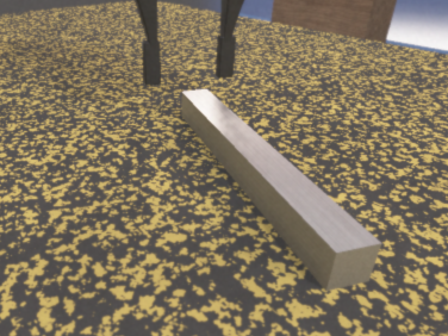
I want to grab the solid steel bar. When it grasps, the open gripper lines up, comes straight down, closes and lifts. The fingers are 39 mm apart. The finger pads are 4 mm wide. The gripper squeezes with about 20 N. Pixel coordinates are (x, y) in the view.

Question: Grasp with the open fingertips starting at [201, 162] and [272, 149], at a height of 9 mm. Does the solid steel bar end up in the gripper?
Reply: Yes.
